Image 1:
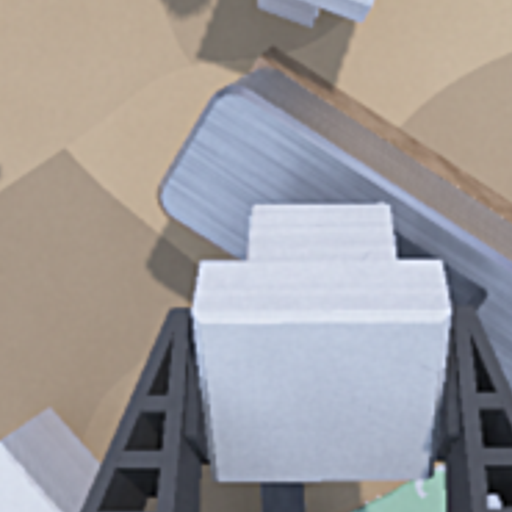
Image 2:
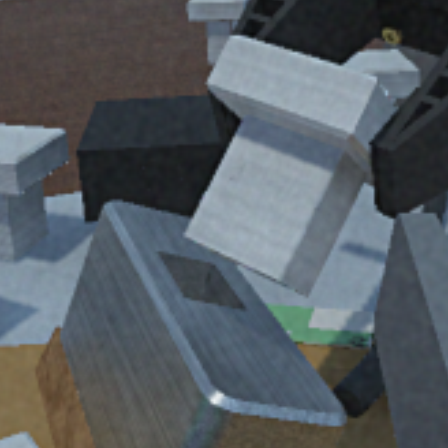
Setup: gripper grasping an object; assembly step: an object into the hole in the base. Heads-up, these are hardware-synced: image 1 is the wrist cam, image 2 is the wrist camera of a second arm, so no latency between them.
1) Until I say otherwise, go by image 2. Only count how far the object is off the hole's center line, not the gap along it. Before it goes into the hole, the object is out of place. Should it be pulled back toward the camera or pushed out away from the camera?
Pushed out
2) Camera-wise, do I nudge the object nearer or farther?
farther
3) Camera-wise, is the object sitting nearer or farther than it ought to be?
nearer
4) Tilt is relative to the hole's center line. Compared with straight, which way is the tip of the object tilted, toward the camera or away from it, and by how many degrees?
Toward the camera, 20°
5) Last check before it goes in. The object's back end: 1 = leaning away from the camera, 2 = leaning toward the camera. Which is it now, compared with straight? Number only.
1
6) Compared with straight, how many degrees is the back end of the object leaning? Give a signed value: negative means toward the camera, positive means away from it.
+20°
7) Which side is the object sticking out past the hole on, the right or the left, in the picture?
right
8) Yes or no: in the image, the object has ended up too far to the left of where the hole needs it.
No
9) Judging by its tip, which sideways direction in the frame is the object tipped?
Left
